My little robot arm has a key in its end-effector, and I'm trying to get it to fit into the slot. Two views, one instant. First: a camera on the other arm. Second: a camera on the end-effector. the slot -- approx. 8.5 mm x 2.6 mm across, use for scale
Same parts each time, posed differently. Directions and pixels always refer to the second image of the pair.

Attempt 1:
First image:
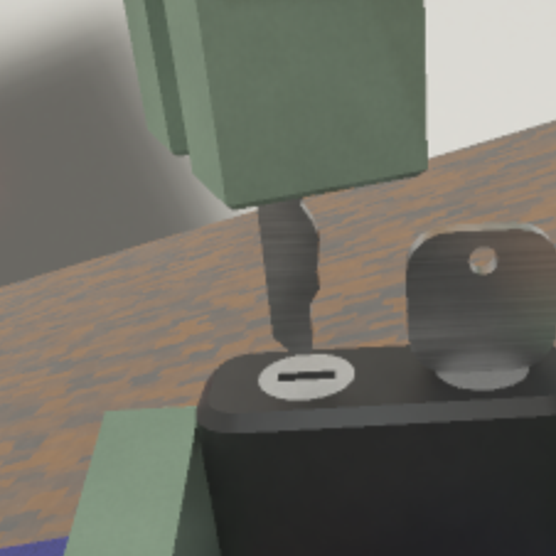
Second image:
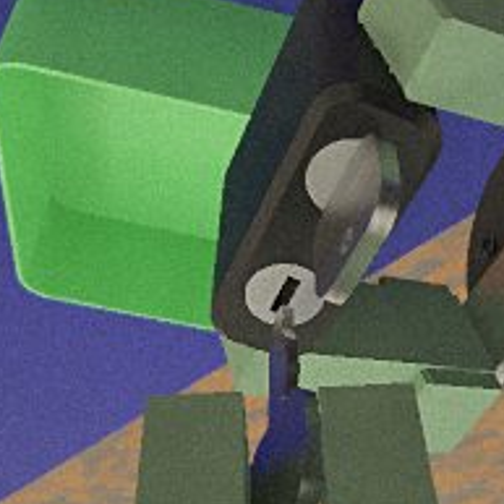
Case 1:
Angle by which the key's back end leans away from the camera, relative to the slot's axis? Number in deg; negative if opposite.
0

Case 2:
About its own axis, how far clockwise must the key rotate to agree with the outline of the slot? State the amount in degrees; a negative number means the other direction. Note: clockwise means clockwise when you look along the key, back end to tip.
0
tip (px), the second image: x=284, y=311

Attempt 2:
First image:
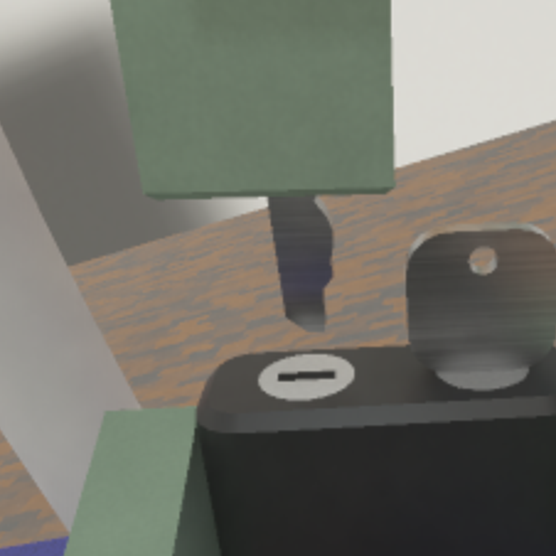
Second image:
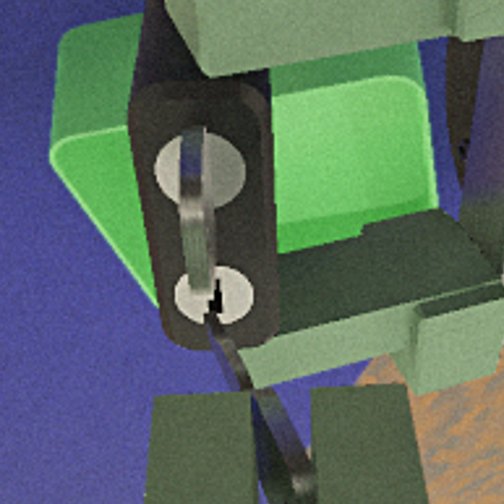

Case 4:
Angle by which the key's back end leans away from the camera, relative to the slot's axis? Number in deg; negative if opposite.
-3

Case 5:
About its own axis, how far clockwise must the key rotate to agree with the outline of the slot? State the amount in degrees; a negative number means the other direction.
0
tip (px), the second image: x=209, y=317

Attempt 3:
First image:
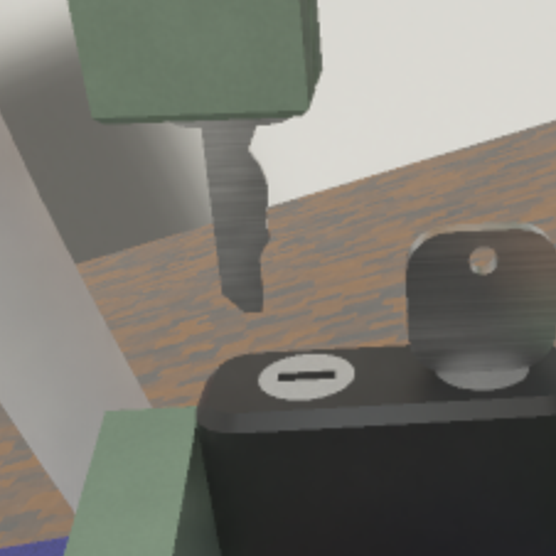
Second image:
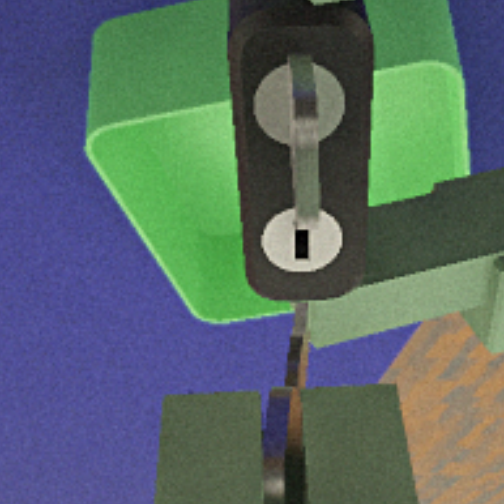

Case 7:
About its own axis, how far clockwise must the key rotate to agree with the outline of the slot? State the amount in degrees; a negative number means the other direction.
5
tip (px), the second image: x=303, y=308

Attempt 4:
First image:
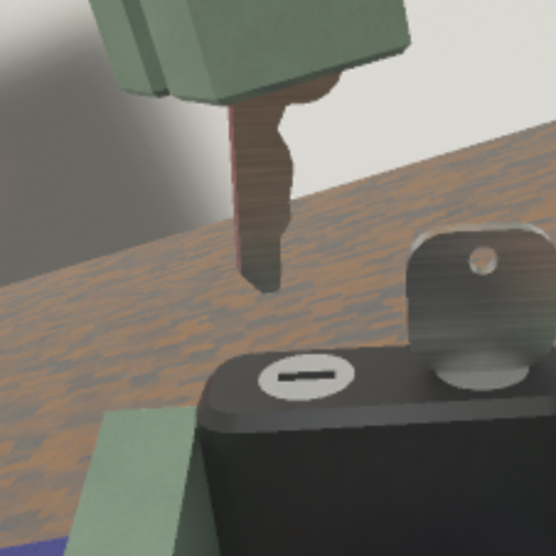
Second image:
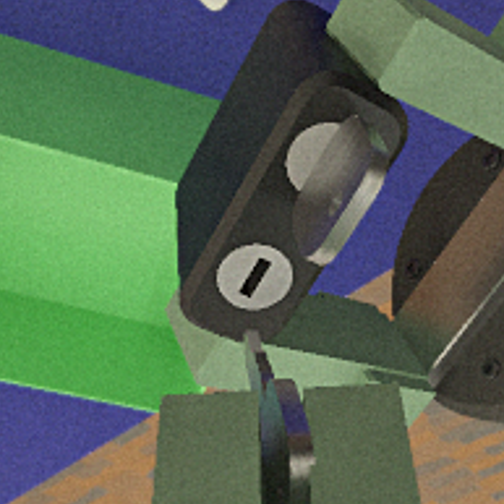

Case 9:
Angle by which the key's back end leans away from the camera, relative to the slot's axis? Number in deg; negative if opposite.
-3

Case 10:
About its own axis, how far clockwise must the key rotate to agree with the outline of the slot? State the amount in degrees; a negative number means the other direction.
24
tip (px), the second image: x=250, y=336

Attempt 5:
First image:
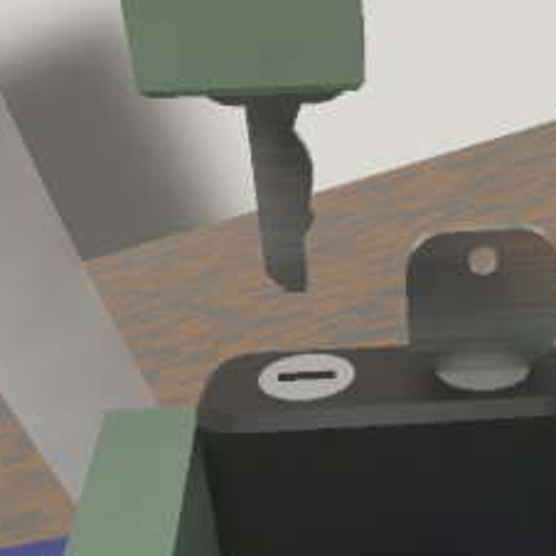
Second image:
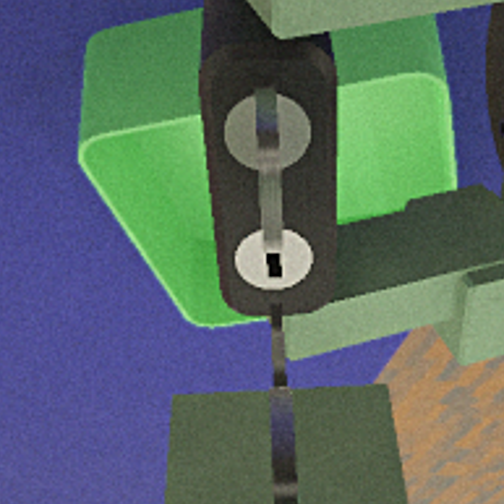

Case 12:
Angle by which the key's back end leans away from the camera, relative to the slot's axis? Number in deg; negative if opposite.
0

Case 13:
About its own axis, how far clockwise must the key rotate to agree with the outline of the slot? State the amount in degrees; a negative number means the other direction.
0
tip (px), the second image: x=276, y=309

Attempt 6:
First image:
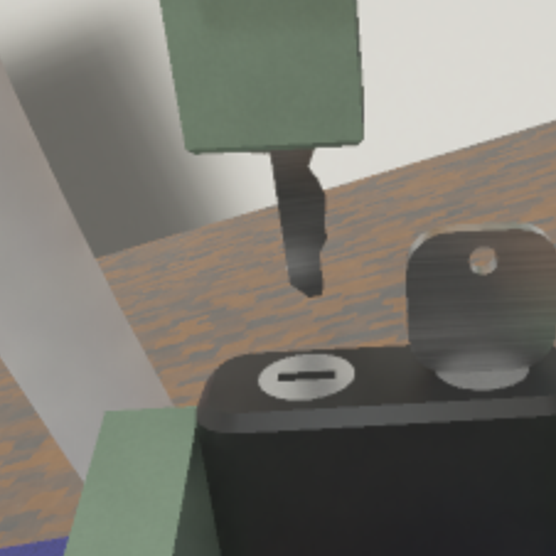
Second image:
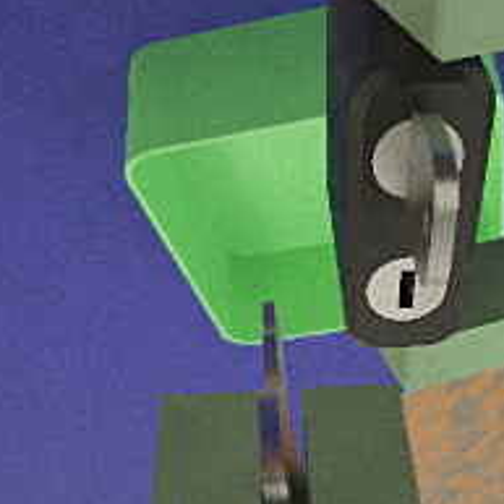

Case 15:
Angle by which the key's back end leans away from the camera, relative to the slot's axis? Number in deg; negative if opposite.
2

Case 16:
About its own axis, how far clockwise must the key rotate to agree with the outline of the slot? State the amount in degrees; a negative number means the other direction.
10
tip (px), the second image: x=269, y=306
